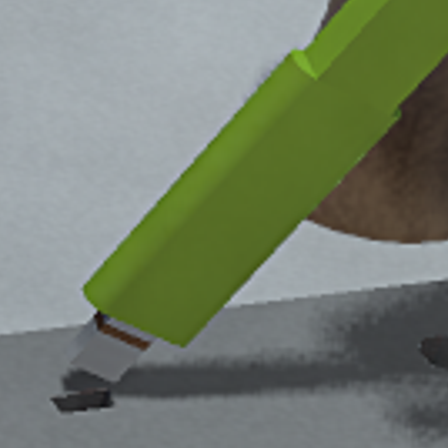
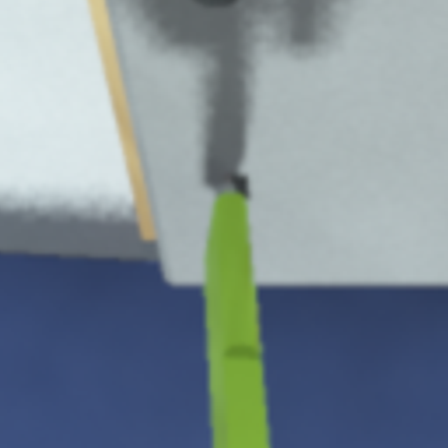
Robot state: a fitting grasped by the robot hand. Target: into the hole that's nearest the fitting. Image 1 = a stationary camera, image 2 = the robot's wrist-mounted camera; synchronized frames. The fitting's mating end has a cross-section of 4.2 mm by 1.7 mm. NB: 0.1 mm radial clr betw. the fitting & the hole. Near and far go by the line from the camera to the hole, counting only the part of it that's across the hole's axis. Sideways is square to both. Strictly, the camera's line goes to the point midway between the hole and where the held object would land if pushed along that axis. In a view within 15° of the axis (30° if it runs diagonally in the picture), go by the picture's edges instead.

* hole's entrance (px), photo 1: x=84, y=400
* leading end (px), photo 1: x=89, y=366
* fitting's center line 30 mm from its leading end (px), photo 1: x=384, y=41
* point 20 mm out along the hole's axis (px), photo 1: x=163, y=166
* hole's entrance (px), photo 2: x=239, y=187
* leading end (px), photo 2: x=223, y=201
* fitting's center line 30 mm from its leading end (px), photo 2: x=238, y=415
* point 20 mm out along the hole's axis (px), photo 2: x=233, y=377
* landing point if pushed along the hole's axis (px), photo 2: x=223, y=184
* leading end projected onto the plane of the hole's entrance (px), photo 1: x=82, y=387

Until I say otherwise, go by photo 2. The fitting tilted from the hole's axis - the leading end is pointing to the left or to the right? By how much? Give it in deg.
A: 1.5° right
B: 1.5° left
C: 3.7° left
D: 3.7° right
C

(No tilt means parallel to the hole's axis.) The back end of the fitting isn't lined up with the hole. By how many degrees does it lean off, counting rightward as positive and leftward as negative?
+3.7°

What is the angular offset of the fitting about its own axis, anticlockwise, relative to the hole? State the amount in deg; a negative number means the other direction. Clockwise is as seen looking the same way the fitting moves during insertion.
-12.5

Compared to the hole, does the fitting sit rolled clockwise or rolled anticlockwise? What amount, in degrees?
clockwise, 12.5°

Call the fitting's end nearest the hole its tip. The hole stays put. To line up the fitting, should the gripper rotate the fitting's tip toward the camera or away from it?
Rotate the tip 23.6° toward the camera.
